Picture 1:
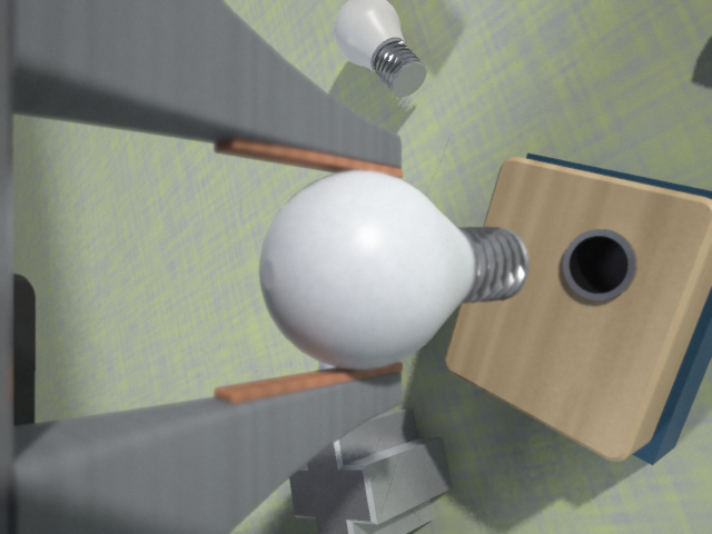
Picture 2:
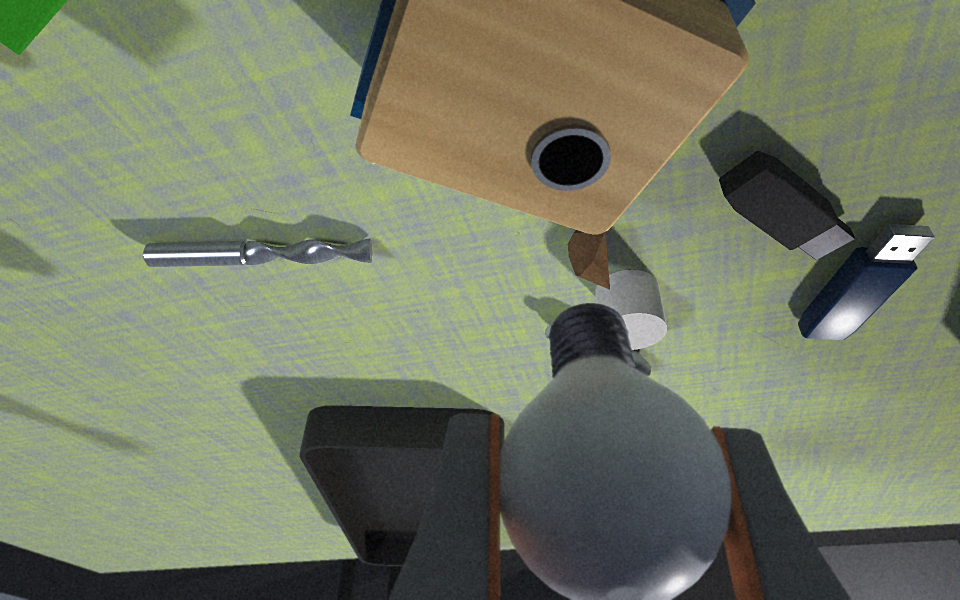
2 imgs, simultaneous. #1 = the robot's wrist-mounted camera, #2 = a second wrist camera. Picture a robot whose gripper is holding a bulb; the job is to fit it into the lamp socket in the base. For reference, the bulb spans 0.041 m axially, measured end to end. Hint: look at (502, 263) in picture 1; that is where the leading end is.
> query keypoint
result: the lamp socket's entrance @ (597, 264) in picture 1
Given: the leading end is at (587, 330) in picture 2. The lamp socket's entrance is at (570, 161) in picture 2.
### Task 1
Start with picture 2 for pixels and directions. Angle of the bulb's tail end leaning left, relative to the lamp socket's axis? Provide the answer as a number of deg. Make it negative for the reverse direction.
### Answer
-1.5

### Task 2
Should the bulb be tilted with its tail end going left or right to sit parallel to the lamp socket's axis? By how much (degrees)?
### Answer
left, 1.5 deg

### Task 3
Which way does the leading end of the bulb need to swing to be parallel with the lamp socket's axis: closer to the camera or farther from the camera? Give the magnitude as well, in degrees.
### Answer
closer, 14.4 deg

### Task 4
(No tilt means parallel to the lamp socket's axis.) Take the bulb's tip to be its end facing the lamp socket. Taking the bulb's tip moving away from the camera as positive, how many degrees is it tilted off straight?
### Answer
14.4°

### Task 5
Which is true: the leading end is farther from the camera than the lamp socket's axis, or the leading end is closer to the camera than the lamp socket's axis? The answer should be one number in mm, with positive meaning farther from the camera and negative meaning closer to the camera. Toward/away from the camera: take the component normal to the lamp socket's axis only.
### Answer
-0.1

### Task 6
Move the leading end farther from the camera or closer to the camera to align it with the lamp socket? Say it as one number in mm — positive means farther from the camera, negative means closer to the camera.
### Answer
+0.1

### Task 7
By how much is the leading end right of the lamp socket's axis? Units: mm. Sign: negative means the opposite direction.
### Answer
-0.1
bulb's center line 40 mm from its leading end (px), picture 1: (272, 274)
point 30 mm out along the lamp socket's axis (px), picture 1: (531, 263)
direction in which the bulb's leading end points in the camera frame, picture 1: [0.85, -0.04, 0.53]
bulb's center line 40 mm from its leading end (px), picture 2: (624, 589)
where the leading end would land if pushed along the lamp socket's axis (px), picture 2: (570, 161)
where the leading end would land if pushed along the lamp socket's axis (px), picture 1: (597, 265)

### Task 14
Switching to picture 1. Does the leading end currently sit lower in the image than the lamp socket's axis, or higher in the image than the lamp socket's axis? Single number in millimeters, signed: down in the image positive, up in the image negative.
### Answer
+0.1
